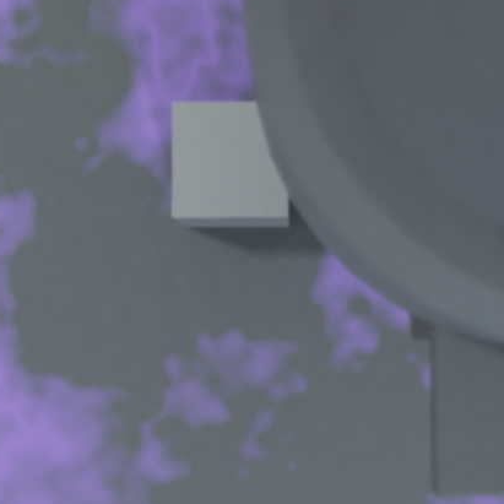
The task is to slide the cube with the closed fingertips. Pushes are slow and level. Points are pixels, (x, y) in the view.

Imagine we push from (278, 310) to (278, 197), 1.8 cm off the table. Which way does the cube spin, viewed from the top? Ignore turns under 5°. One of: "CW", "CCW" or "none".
CCW

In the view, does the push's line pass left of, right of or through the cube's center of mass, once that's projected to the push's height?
Right of it

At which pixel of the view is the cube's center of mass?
(233, 167)

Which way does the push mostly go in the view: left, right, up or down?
up
